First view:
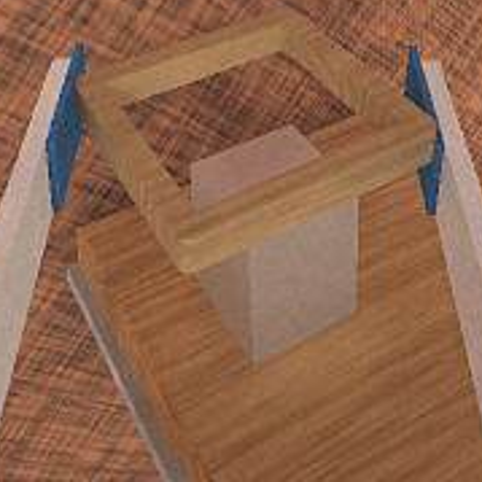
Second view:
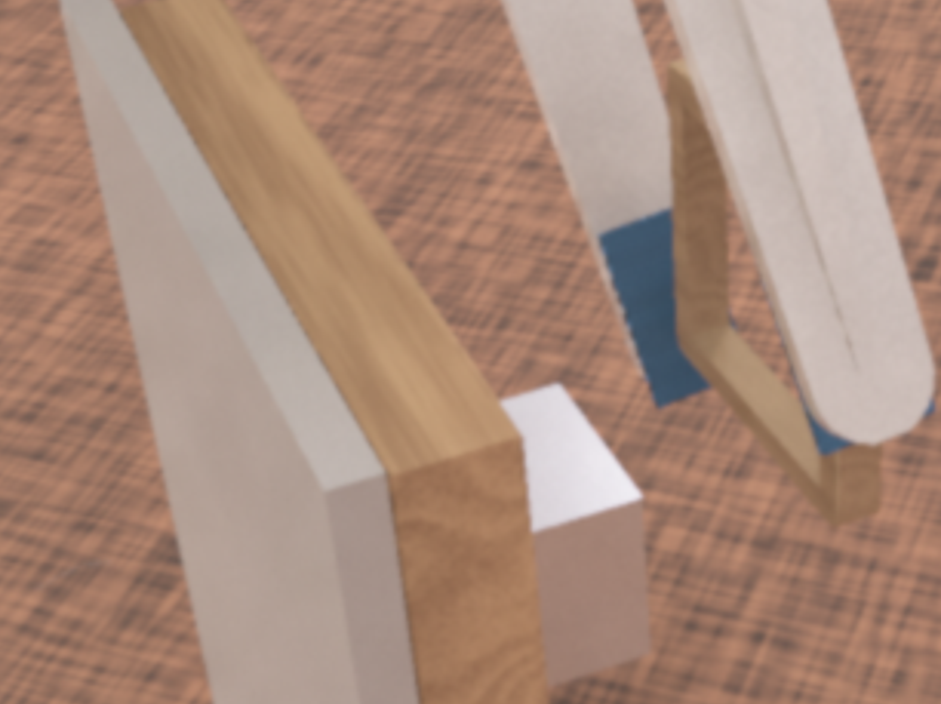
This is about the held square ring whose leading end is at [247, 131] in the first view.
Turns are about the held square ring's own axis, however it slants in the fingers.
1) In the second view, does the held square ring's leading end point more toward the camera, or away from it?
toward
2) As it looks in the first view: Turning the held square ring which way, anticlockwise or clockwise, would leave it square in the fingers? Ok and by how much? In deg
clockwise, 30°
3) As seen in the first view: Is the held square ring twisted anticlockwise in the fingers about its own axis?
yes
